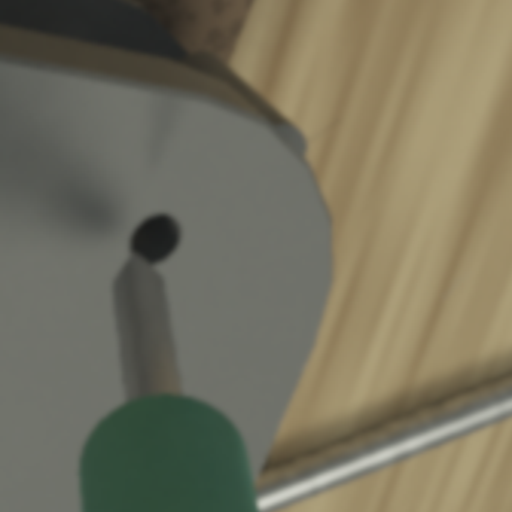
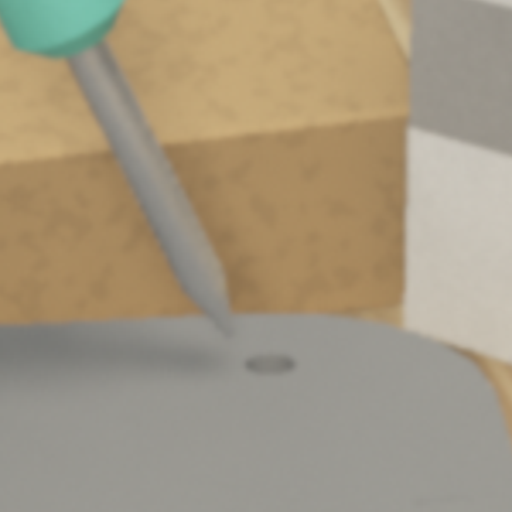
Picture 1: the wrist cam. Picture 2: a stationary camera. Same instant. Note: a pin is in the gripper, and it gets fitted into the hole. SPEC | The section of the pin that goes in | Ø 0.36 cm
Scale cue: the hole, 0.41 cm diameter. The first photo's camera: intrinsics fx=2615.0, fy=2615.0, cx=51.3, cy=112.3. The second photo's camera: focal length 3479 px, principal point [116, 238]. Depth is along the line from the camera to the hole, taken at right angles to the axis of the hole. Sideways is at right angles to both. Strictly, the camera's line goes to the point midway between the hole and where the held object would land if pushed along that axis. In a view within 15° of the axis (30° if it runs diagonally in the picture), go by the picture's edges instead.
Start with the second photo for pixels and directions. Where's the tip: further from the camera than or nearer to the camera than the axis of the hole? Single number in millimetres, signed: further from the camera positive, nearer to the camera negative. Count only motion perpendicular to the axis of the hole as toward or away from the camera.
-0.4
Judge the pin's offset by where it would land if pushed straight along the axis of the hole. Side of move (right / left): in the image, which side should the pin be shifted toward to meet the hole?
Right
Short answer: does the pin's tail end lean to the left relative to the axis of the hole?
yes
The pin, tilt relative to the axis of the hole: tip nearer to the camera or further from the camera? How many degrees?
further, 3.6°
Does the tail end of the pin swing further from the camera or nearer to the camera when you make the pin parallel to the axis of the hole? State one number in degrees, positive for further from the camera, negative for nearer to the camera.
3.6
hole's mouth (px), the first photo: [155, 239]
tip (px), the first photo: [134, 255]
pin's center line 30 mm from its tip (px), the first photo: [163, 469]
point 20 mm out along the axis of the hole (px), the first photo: [292, 385]
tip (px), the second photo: [230, 335]
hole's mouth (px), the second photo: [270, 364]
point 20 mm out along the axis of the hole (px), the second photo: [264, 129]
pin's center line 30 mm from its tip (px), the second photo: [69, 17]
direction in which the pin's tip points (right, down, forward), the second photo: [0.42, 0.82, 0.38]
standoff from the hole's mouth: 2.7 mm
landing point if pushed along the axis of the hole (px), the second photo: [231, 367]
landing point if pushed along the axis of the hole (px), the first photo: [117, 236]
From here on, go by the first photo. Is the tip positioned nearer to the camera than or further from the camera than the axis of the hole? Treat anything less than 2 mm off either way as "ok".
nearer
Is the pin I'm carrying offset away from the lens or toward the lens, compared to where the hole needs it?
It's offset toward the lens.
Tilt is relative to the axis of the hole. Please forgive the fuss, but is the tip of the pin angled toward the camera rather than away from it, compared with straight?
No
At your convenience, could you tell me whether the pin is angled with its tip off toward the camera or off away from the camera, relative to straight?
Away
